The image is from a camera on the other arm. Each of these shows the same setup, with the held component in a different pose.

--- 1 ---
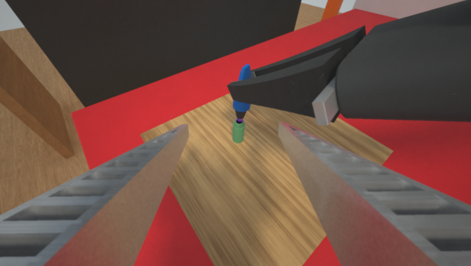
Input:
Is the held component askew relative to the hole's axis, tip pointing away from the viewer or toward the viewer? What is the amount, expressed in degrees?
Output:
toward, 2 degrees
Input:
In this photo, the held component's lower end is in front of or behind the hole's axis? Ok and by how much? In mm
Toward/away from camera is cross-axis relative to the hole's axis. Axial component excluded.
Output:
behind, 0.9 mm
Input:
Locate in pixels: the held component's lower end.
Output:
(240, 119)
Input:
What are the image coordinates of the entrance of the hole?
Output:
(239, 121)
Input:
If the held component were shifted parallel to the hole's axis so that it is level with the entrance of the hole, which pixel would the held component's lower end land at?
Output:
(239, 121)

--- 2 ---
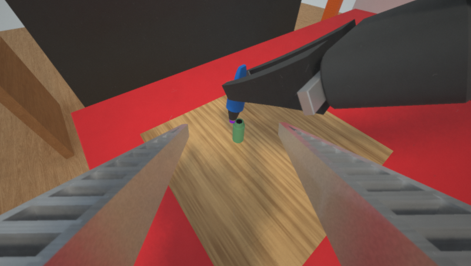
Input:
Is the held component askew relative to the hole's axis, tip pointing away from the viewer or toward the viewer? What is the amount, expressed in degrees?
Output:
toward, 7 degrees
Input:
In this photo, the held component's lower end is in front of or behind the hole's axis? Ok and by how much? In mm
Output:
in front, 3.0 mm
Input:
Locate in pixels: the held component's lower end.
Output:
(232, 121)
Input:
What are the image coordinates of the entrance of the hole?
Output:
(239, 121)
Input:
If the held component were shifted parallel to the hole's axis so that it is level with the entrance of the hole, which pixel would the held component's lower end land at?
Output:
(232, 122)

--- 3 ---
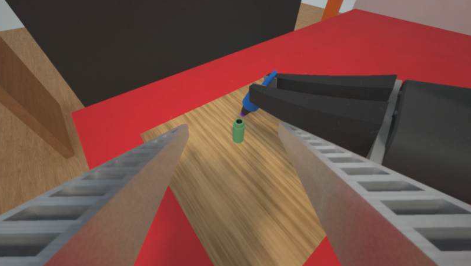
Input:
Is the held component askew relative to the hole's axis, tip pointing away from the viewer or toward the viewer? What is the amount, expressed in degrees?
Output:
away, 10 degrees
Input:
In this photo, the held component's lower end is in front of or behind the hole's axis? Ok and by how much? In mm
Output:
behind, 5.9 mm
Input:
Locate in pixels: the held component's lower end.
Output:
(242, 114)
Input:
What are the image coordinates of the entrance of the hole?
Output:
(239, 121)
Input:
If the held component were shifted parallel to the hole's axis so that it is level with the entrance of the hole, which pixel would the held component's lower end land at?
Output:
(242, 118)

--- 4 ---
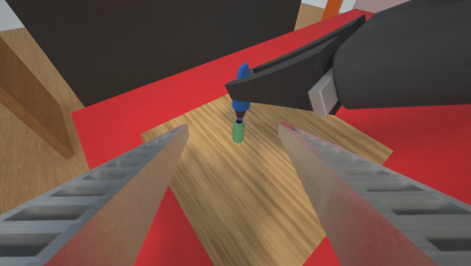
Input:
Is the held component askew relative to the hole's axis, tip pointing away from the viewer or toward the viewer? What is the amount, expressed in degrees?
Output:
0 degrees
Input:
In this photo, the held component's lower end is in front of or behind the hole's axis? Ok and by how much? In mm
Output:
in front, 0.7 mm
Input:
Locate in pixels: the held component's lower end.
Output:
(240, 118)
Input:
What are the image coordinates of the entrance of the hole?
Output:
(239, 121)
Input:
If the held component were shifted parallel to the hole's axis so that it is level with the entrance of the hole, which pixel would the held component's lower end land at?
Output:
(240, 121)

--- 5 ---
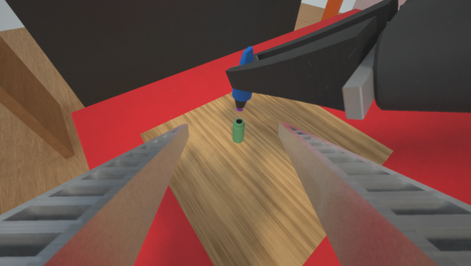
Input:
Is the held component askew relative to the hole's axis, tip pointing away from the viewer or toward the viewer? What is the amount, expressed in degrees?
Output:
away, 4 degrees
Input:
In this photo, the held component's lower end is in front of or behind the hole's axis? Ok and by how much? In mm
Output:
in front, 6.5 mm
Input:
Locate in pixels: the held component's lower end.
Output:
(239, 109)
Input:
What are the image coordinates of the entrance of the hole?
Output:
(239, 121)
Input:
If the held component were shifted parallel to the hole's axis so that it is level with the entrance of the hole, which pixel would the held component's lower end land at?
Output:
(238, 124)

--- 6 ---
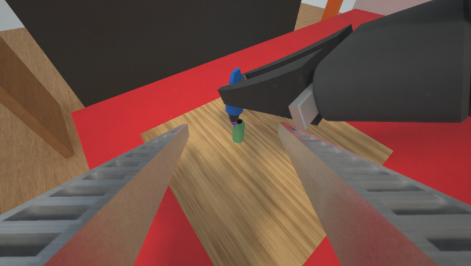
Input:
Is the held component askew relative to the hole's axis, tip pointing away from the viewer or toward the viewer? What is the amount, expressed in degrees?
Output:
toward, 2 degrees
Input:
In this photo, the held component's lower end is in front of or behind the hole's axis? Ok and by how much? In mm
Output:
in front, 3.5 mm
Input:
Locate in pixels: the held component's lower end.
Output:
(233, 122)
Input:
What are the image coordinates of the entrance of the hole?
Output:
(239, 121)
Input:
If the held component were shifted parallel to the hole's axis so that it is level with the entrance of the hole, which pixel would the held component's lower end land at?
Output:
(233, 122)

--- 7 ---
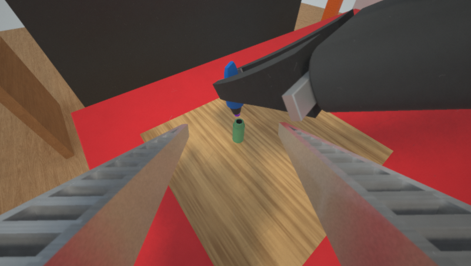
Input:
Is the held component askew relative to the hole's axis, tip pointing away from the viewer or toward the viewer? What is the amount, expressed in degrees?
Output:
away, 7 degrees
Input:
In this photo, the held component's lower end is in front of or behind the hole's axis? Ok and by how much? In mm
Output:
behind, 2.5 mm
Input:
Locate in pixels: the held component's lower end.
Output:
(237, 114)
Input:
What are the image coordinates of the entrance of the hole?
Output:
(239, 121)
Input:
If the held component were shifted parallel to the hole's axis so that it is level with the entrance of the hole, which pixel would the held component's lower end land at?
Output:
(236, 119)
